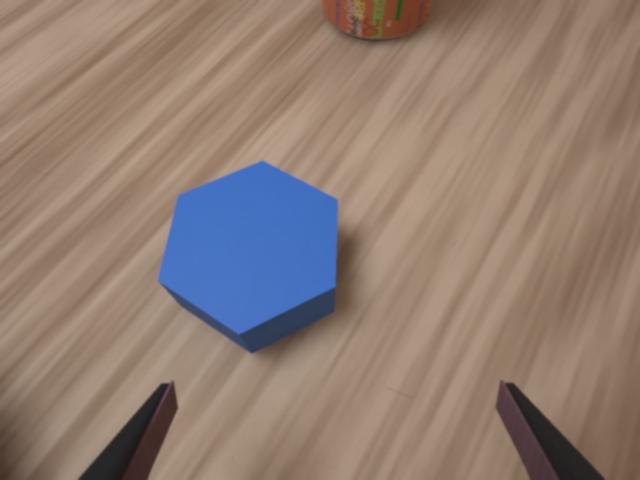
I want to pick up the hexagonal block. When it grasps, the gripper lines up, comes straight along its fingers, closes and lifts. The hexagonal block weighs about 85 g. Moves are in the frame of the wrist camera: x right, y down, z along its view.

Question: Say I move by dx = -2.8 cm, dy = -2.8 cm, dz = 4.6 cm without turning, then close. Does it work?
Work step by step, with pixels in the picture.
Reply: Open fingertips: (142, 274) and (368, 272)
Their height above the table: 2.4 cm
Way in: clear.
The fingers overlap it by 1.0 cm from their tips.
Width at the pads: 6.3 cm
Once gripped, the pads press on it head-on.
Weight: about 85 g
Center of mass: (257, 254)
The pads can hold that.
Answer: Yes.

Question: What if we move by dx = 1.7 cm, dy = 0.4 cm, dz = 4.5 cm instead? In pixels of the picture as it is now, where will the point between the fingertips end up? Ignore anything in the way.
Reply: (377, 360)

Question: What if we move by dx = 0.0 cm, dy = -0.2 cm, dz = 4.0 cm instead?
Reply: (331, 348)

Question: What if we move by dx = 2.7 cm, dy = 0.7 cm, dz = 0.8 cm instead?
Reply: (434, 408)
